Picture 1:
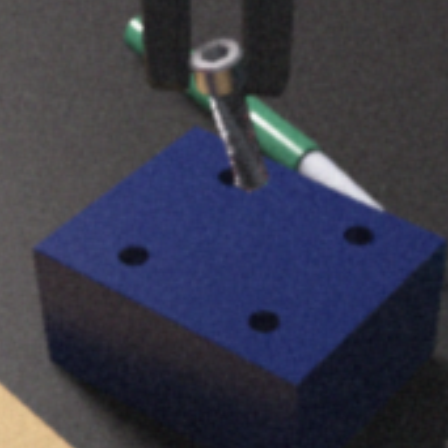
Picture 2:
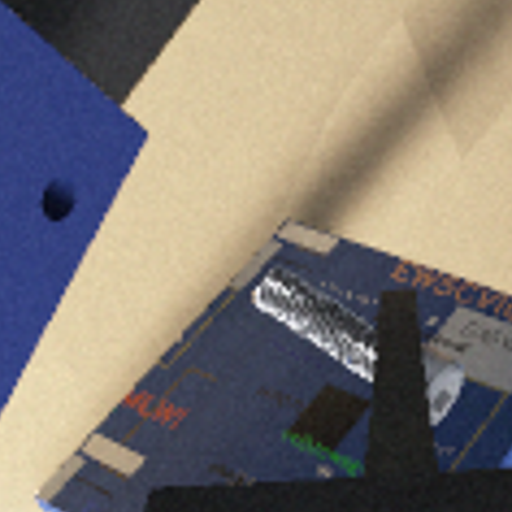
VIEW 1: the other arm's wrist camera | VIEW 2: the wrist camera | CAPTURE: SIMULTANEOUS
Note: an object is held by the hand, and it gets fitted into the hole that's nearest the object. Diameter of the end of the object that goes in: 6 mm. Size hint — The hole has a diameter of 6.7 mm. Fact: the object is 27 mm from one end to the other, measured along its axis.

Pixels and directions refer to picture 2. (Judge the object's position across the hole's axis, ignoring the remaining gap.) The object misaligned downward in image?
Yes
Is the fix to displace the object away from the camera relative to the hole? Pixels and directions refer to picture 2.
No
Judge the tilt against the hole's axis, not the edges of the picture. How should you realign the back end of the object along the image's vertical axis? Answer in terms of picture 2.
Tilt it up
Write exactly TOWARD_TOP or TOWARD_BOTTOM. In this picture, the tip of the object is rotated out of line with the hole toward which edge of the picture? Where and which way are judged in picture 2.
TOWARD_TOP
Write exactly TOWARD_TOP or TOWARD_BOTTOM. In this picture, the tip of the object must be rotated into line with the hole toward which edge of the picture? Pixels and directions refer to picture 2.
TOWARD_BOTTOM
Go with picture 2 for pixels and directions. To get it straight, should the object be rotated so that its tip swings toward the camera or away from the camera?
Away from the camera
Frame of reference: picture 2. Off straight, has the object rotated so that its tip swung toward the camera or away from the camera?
Toward the camera
